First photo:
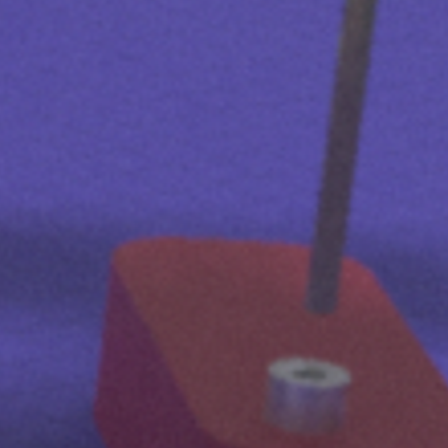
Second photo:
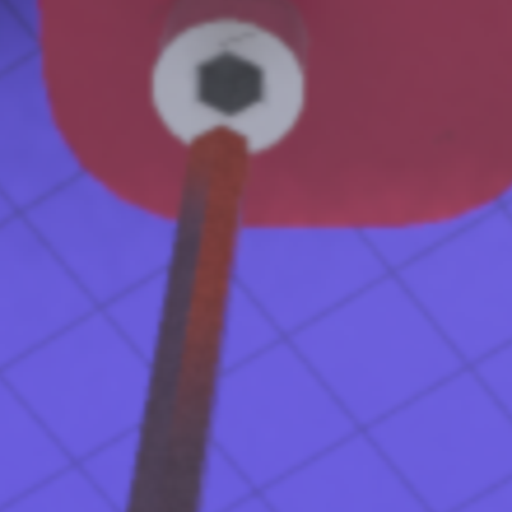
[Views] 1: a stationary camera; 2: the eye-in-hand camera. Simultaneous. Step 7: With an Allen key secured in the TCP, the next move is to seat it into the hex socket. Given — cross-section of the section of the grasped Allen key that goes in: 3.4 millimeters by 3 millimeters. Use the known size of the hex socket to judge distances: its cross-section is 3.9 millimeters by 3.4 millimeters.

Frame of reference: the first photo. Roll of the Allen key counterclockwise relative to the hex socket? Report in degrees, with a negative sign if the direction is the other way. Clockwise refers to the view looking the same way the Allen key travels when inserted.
0.0
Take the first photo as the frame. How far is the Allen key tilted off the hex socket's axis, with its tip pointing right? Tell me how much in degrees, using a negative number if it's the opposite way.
0.1
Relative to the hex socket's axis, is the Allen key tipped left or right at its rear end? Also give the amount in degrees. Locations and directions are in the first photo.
left, 0.1°
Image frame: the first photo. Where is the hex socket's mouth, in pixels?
(309, 372)
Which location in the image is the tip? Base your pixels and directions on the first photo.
(319, 310)
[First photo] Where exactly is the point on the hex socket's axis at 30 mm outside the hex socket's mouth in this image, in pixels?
(349, 83)
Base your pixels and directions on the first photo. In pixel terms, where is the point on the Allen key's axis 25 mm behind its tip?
(351, 68)
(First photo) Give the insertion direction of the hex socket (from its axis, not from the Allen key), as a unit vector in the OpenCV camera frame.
[-0.08, 0.93, 0.36]
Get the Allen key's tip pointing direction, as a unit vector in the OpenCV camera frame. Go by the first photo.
[-0.08, 0.93, 0.36]
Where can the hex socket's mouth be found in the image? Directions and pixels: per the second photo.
(228, 88)
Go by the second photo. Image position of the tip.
(221, 150)
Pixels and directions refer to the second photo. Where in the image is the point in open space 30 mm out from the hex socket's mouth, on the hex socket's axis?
(174, 435)
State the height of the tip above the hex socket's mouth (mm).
6.5 mm
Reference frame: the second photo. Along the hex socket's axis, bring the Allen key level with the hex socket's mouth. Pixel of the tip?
(231, 86)
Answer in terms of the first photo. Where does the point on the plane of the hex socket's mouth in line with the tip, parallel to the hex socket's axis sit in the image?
(311, 372)
